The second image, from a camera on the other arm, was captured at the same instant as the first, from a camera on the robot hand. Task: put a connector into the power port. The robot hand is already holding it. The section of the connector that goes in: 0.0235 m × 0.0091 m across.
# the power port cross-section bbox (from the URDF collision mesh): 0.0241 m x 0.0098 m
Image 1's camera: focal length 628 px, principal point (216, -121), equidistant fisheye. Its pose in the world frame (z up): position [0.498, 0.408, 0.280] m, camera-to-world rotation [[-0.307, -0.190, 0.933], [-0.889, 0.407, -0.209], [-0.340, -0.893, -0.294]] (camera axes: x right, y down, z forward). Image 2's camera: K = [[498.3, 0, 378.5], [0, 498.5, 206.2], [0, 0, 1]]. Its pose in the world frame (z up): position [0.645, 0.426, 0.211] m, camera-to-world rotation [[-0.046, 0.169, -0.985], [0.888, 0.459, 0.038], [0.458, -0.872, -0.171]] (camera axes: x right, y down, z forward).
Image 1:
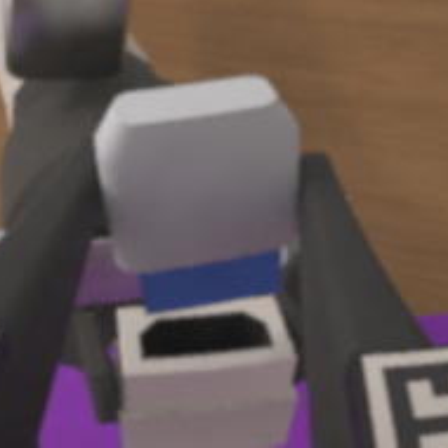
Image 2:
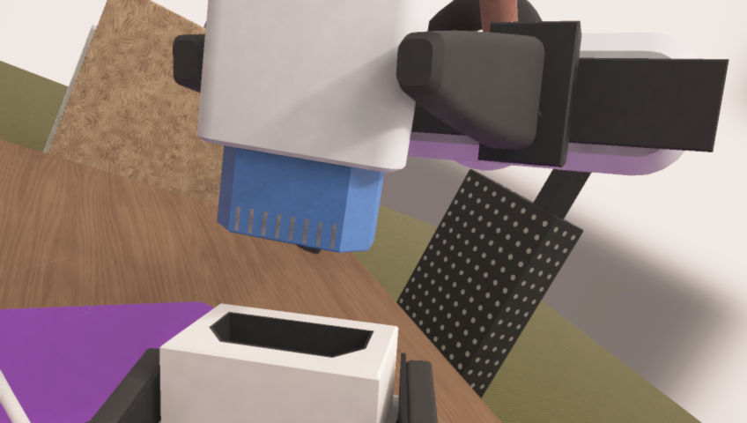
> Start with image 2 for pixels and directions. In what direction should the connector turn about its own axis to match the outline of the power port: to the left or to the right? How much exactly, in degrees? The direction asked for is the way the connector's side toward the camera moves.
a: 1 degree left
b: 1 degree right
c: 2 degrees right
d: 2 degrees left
d

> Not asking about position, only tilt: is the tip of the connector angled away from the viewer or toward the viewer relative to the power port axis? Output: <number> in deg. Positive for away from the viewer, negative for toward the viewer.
2

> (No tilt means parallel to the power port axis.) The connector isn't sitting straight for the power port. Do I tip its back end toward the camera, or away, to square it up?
Away

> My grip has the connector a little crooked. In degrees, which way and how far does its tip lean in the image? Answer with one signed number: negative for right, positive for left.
5°

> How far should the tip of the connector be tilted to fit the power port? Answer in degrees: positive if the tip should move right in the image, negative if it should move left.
+5°

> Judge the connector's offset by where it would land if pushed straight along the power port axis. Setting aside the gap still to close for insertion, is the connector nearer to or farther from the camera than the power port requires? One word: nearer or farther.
farther

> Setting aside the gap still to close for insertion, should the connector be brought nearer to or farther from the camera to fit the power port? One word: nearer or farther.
nearer

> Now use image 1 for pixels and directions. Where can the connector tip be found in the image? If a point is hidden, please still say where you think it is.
(208, 287)

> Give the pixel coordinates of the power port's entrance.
(204, 334)

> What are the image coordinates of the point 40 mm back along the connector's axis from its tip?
(194, 104)

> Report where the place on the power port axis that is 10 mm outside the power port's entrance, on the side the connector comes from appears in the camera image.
(206, 303)

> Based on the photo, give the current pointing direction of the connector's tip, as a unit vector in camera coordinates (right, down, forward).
[0.04, 0.98, 0.20]

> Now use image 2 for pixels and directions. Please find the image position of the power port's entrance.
(288, 334)

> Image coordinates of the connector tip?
(292, 235)

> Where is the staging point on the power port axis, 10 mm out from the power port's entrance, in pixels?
(289, 272)

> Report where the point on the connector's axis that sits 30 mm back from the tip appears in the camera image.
(318, 28)

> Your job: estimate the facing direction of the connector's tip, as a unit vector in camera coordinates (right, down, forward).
[-0.15, 0.97, 0.19]

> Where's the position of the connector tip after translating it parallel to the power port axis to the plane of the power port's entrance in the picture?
(290, 332)

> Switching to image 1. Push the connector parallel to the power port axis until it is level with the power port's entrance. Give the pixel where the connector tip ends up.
(205, 337)
